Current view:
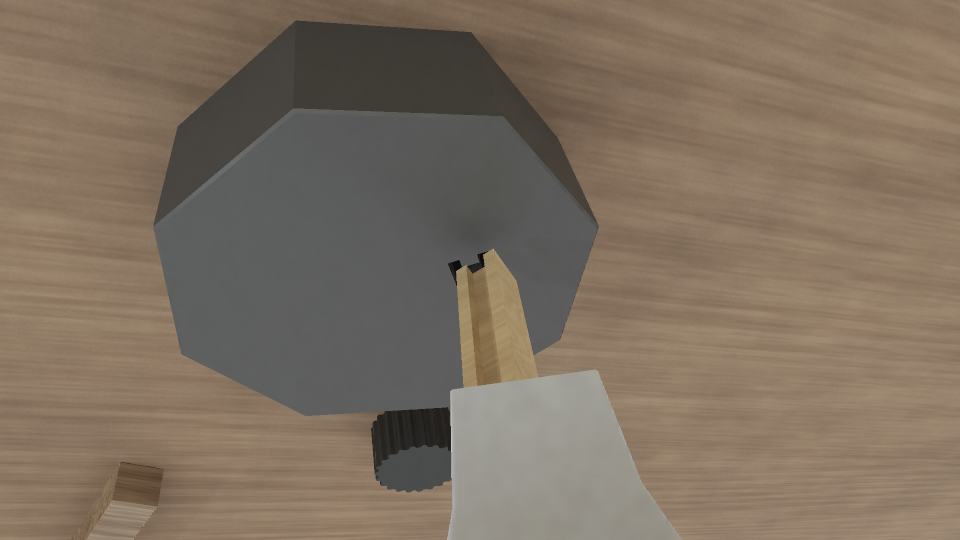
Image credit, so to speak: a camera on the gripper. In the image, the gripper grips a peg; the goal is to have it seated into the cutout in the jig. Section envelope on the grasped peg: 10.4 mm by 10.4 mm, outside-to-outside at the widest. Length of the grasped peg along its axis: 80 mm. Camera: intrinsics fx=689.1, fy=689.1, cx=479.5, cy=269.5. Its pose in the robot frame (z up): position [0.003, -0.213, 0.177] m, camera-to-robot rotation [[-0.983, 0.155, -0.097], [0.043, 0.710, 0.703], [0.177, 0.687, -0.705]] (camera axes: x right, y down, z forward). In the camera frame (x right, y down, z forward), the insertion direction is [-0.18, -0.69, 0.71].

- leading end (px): (486, 275)
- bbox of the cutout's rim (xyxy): [448, 252, 496, 289]
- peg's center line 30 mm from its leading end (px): (496, 344)
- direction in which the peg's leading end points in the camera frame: [-0.06, -0.45, 0.89]
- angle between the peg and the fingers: 0.0°
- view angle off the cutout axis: 45.1°
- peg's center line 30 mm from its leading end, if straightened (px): (512, 374)
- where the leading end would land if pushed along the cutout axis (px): (479, 250)
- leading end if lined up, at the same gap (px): (479, 296)
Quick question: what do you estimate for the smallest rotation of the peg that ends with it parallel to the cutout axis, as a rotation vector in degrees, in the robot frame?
[-17, -6, 0]
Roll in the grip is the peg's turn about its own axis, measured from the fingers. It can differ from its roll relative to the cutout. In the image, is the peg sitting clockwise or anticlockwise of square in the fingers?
anticlockwise
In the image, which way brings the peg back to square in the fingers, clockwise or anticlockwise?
clockwise
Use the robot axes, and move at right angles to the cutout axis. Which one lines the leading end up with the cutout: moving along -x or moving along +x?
+x
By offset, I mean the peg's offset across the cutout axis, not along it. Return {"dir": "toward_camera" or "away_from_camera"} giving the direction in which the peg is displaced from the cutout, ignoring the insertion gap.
{"dir": "toward_camera"}
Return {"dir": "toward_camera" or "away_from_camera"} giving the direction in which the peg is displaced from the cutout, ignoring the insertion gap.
{"dir": "toward_camera"}
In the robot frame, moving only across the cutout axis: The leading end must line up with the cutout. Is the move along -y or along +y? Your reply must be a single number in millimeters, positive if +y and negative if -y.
7
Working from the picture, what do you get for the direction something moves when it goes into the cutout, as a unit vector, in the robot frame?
[0.00, 0.00, -1.00]
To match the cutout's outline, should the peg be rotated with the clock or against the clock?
with
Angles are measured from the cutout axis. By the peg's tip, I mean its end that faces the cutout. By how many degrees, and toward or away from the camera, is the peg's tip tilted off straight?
18.0 degrees, away from the camera.
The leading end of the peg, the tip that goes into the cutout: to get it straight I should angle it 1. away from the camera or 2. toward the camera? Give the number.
2
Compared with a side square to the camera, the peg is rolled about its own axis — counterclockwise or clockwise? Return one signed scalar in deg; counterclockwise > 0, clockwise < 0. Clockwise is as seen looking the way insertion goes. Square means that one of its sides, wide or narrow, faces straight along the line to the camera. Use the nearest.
25.2
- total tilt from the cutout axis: 18.3°
